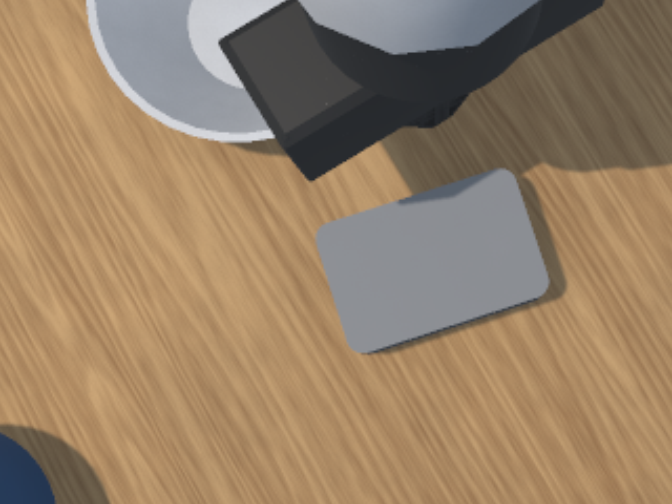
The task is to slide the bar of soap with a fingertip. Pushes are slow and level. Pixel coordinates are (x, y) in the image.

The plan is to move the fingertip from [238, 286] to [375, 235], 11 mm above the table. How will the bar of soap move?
It slides, and turns clockwise by about 15° (seen from above).
